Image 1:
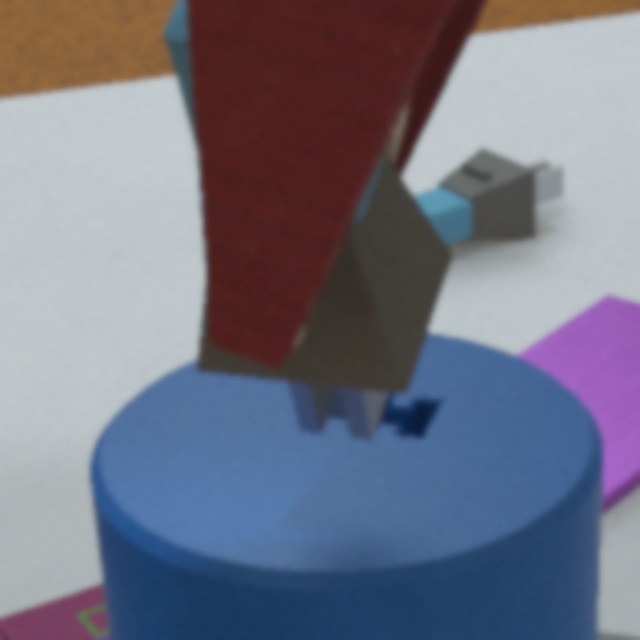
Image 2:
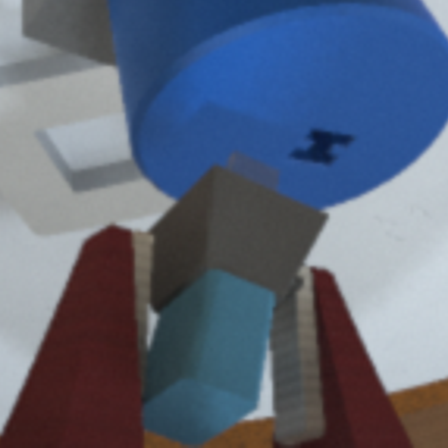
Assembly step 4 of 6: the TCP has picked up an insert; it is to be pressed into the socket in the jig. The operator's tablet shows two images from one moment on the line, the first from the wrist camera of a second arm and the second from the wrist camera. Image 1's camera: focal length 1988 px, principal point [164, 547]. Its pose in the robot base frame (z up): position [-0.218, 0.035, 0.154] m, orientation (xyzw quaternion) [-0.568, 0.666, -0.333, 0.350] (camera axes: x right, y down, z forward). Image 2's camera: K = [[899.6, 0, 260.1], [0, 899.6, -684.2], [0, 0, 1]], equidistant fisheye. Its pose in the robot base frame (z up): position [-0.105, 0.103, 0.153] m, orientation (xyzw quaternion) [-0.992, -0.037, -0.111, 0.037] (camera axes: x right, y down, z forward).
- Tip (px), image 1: [346, 408]
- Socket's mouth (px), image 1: [394, 415]
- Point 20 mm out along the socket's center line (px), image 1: [387, 192]
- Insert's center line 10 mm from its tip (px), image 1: [327, 320]
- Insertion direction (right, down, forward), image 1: [0.09, 0.84, 0.53]
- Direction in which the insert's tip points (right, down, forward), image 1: [0.21, 0.59, 0.78]
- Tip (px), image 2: [244, 173]
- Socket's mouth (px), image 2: [320, 148]
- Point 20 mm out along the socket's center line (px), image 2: [370, 258]
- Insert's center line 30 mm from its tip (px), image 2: [205, 350]
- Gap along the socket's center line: 7.6 mm
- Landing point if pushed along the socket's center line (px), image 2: [231, 131]
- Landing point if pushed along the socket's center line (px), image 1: [350, 494]
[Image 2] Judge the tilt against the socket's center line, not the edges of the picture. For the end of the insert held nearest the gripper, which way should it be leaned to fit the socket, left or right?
right
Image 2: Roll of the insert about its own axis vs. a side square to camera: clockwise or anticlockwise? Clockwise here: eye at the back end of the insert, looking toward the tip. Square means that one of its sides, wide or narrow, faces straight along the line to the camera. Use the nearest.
Clockwise
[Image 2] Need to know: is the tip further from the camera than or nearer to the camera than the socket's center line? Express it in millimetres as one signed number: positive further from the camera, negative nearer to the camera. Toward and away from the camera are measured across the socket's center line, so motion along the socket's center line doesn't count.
-9.0
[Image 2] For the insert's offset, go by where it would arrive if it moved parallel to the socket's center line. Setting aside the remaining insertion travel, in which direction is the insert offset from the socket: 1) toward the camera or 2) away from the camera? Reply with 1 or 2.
1
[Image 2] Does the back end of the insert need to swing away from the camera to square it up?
Yes
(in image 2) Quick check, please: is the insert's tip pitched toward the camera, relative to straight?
No
